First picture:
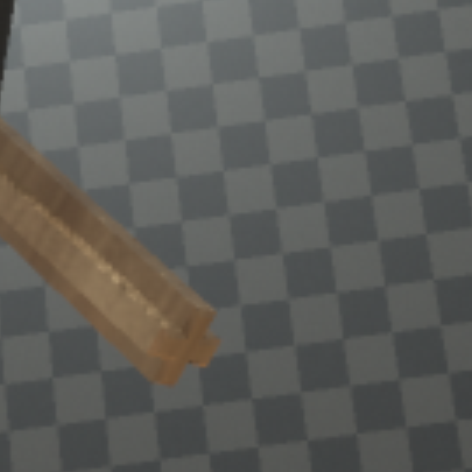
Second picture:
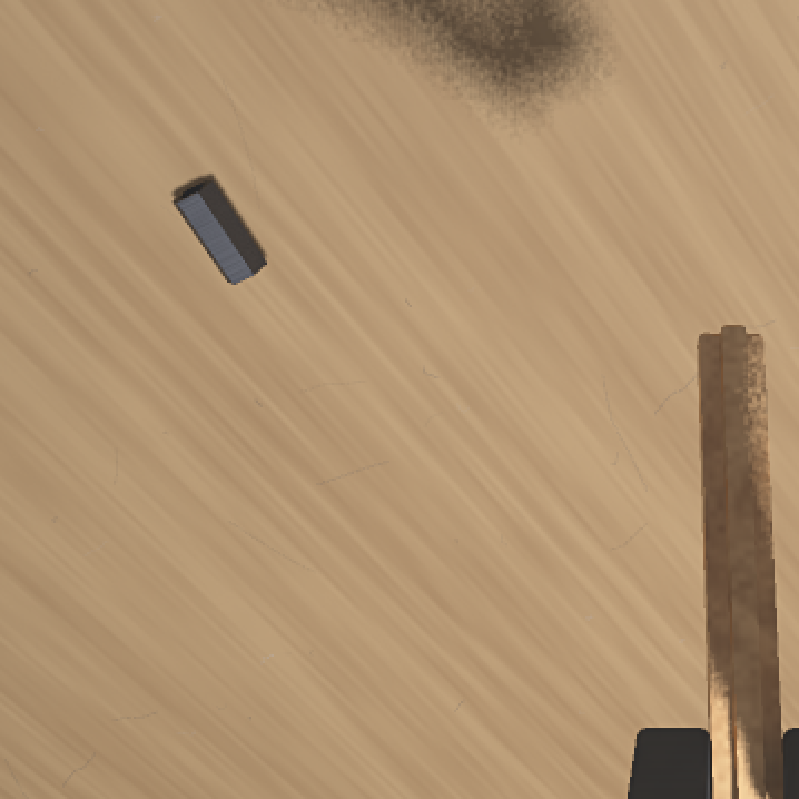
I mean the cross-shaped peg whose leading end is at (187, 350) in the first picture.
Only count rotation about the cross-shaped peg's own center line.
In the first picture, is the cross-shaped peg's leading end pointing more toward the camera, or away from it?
Toward
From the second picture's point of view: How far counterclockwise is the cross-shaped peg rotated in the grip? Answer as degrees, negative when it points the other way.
-6.8
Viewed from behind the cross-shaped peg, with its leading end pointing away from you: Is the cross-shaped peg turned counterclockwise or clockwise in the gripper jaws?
Clockwise
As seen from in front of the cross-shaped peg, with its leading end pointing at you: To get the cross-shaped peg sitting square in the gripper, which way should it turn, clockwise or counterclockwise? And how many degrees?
Clockwise, 6.8°
